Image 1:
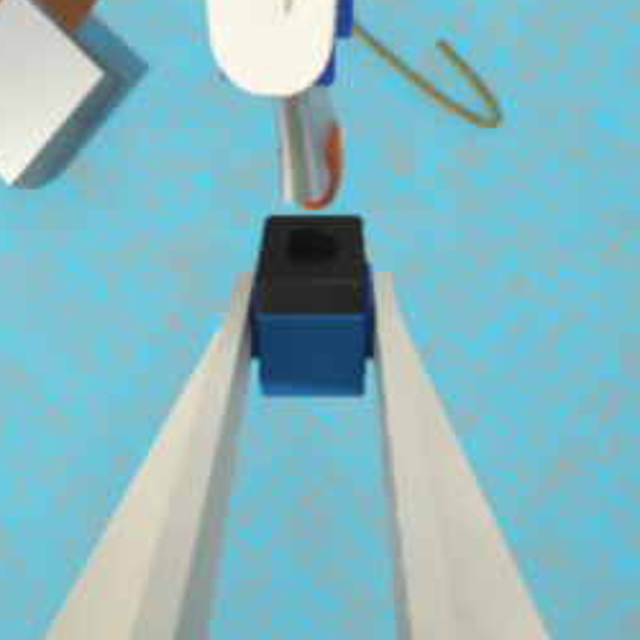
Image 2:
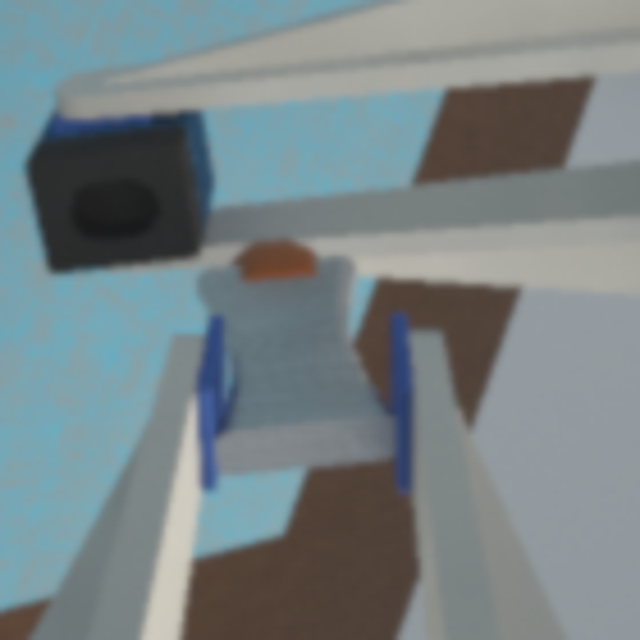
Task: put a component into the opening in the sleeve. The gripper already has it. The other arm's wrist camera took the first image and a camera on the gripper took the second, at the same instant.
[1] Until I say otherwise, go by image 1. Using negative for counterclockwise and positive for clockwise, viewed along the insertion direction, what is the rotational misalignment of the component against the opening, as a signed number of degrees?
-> +6.8°

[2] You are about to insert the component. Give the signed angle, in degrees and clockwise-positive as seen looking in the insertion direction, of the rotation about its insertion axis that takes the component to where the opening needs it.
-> -6.8°

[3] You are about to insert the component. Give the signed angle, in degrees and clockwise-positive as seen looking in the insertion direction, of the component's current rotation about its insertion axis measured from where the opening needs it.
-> +6.8°

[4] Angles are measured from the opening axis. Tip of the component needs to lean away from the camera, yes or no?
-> No

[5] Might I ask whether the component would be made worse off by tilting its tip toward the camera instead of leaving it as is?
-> No

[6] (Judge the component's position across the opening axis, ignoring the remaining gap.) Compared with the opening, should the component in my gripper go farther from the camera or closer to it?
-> It should go farther from the camera.

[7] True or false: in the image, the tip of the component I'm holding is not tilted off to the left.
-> True

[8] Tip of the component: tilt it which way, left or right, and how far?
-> 7.6° to the left

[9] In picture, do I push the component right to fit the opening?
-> No
